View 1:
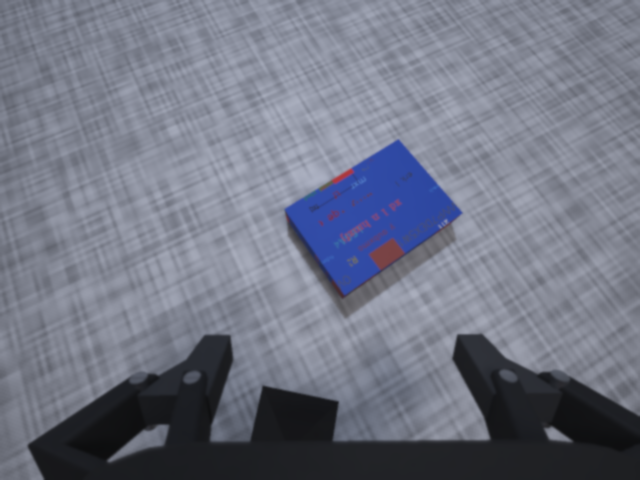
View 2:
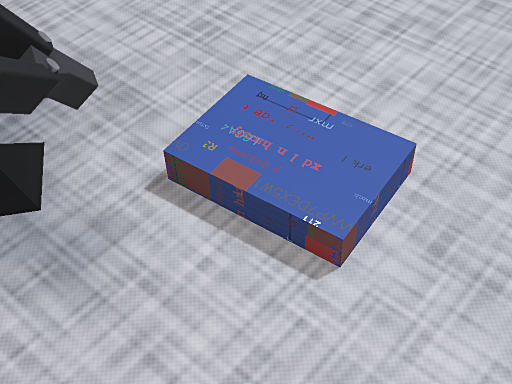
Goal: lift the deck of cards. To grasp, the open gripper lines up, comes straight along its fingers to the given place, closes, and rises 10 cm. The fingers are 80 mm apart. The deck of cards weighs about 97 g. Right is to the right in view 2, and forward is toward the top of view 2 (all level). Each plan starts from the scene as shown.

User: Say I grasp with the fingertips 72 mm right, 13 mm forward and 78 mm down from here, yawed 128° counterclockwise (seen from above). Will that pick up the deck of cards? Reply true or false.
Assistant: true

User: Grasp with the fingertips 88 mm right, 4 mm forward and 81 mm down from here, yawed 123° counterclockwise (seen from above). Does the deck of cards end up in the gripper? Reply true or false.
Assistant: true

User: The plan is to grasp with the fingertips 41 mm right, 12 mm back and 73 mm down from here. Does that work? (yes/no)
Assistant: no

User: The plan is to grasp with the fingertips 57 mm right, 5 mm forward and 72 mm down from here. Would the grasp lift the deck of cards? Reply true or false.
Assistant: false

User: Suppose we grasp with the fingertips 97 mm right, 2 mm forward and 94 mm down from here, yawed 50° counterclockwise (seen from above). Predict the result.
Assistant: A finger hits the deck of cards on the way in.

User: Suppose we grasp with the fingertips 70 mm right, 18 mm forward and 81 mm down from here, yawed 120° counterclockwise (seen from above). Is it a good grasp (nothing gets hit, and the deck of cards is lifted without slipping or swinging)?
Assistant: Yes

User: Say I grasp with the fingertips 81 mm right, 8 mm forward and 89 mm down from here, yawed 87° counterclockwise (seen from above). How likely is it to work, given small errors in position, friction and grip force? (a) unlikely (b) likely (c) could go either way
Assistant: a

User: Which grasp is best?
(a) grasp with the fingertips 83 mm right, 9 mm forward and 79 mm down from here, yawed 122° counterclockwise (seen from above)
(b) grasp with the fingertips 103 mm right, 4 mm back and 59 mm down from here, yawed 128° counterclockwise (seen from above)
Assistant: (a)

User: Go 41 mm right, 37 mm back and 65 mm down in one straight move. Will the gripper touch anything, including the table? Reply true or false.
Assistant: false

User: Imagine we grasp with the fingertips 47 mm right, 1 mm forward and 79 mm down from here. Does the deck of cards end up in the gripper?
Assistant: No.

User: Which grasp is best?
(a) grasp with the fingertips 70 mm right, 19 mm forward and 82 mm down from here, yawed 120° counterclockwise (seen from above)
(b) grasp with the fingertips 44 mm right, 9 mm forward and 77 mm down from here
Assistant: (a)

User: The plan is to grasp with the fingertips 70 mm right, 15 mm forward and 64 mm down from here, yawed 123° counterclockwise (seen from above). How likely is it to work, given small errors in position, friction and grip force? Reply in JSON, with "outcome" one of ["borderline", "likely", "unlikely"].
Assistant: {"outcome": "unlikely"}
